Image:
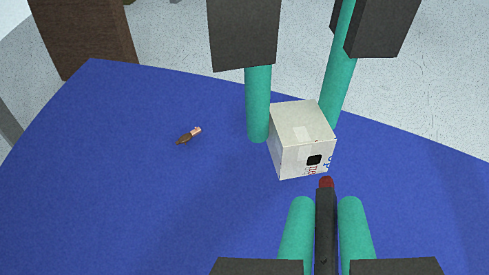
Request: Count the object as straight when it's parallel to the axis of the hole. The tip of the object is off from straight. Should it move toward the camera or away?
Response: toward
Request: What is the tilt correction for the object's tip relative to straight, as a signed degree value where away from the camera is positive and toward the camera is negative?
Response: -7°
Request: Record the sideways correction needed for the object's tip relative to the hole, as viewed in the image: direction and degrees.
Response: Left, 20°
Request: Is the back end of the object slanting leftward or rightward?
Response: It slants leftward.
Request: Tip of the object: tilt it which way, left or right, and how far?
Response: 20° to the left
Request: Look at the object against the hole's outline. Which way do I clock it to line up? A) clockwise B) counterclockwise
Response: A
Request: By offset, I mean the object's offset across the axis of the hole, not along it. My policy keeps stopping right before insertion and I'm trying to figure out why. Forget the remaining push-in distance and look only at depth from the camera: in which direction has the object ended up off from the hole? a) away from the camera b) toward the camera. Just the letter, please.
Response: a
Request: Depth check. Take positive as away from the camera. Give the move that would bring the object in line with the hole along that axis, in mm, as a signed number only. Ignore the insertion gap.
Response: -2.2
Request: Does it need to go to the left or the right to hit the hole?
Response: left
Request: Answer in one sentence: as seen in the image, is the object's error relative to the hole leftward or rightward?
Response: Its error is rightward.
